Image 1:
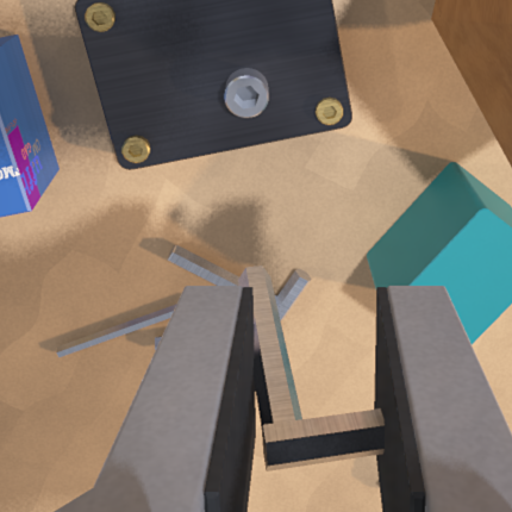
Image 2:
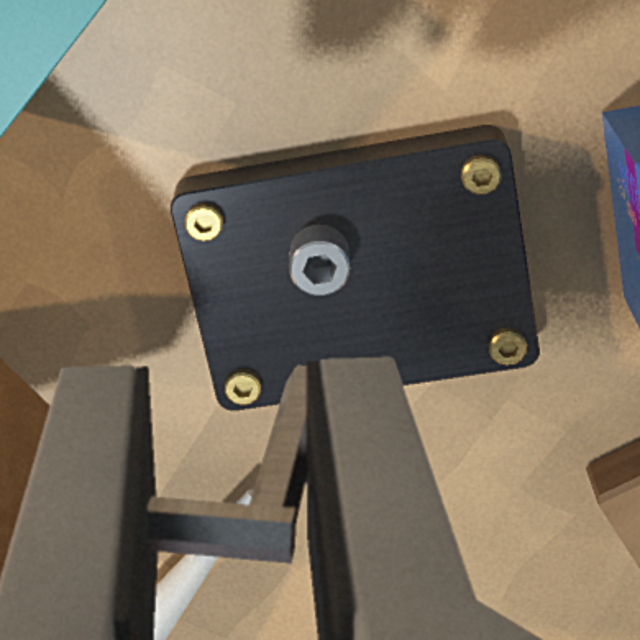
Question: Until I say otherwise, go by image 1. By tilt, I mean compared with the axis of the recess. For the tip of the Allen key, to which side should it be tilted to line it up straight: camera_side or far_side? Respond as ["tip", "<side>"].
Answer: ["tip", "far_side"]
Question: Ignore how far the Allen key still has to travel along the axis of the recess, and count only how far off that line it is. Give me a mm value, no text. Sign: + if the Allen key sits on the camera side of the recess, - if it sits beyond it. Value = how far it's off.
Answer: -12
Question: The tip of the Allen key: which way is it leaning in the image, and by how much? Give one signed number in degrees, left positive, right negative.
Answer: 6.8°
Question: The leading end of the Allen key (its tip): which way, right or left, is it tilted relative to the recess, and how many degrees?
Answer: Left, 6.8°
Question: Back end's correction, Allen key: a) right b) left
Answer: b
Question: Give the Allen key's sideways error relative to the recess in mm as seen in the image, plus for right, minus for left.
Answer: +2 mm
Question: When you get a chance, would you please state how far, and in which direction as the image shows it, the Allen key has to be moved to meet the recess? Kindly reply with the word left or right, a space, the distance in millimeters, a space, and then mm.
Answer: left 2 mm
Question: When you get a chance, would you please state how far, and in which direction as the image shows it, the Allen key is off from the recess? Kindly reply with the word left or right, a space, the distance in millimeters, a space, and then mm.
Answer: right 2 mm
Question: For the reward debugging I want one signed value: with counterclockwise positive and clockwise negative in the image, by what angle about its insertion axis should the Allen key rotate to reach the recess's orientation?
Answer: 10.4°
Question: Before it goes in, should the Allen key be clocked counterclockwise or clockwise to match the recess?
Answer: counterclockwise
